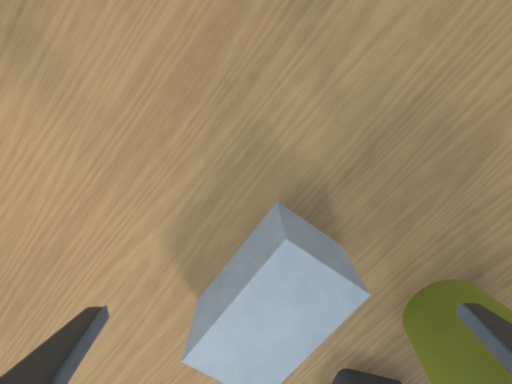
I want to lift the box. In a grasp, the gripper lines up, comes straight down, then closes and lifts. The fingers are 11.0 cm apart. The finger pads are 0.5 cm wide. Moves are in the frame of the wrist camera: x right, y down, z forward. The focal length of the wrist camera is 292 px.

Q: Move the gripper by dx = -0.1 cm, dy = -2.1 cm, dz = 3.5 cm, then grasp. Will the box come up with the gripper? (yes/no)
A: no

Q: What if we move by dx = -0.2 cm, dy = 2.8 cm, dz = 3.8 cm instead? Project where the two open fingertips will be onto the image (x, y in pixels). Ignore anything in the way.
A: (147, 339) and (393, 336)
